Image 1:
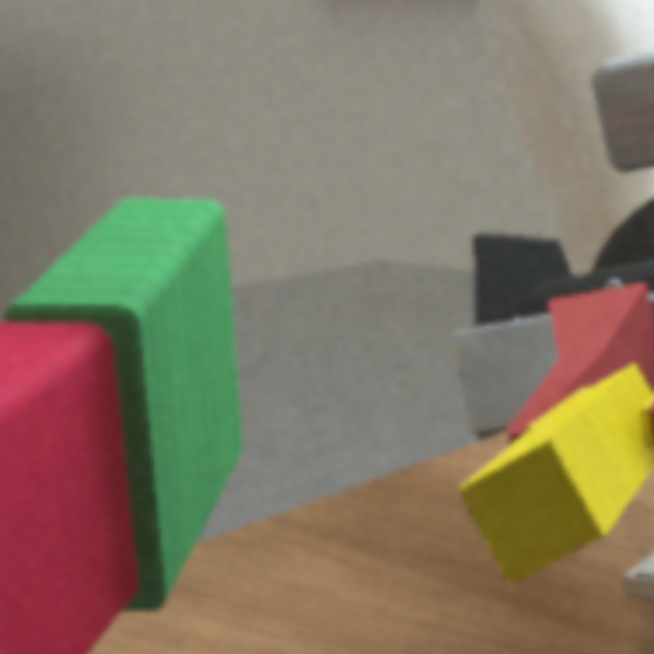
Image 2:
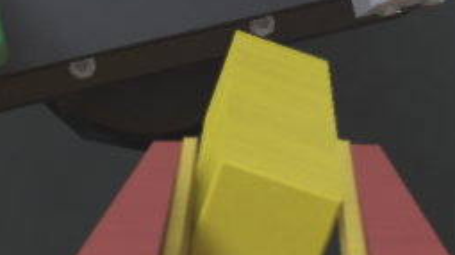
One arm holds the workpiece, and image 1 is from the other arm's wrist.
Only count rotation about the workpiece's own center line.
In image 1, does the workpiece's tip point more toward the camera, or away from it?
toward

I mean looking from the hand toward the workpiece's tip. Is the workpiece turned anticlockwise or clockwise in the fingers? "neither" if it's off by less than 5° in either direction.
clockwise

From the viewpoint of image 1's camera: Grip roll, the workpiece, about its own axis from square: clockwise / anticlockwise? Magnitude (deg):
anticlockwise, 19°

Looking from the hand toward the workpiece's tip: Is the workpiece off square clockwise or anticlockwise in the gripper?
clockwise
